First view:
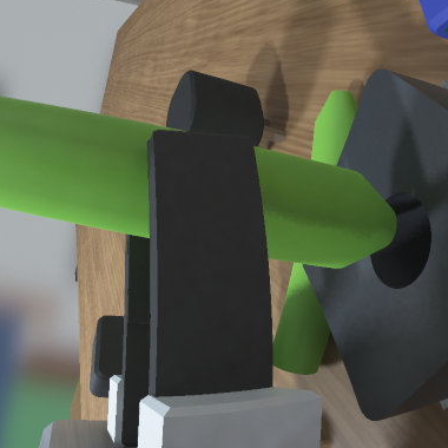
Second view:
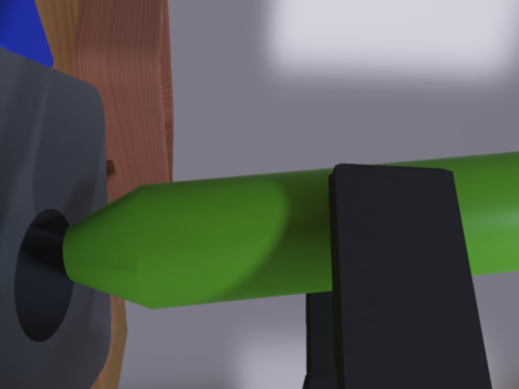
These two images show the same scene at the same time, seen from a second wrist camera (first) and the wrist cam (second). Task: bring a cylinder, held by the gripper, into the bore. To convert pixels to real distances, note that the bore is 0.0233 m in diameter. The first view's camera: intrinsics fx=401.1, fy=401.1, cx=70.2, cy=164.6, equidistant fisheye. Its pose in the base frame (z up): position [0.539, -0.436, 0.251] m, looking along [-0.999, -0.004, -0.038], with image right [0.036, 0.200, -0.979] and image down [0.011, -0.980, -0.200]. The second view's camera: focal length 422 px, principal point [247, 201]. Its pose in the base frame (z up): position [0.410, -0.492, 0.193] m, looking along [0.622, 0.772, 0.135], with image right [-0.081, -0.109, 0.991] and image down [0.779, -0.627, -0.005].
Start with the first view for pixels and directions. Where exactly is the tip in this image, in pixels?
[383, 227]
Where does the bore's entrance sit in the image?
[398, 240]
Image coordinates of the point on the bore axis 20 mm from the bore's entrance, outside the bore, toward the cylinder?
[338, 239]
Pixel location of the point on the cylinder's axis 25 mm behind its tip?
[303, 211]
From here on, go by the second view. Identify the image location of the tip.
[73, 253]
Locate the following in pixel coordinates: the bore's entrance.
[49, 273]
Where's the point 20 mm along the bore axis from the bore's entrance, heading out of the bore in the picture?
[161, 274]
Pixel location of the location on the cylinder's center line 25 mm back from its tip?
[211, 239]
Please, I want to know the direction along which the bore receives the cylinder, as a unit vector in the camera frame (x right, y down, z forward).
[-1.00, -0.01, -0.01]
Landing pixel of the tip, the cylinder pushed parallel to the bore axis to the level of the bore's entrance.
[52, 253]
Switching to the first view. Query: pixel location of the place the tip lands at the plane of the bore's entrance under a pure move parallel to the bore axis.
[394, 227]
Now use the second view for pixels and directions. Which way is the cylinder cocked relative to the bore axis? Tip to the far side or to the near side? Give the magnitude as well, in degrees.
2° to the near side
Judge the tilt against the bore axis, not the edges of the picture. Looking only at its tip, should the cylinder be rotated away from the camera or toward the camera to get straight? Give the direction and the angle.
Away from the camera, 2°
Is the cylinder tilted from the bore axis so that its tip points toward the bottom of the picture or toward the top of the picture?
down
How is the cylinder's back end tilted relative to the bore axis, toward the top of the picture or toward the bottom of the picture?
up
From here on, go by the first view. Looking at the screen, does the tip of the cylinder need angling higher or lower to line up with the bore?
Higher
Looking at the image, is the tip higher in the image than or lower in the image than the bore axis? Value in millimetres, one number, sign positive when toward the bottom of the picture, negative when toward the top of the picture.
-3.2
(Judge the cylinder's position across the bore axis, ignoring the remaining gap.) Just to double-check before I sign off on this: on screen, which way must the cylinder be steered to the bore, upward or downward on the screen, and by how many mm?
Downward, 3.2 mm
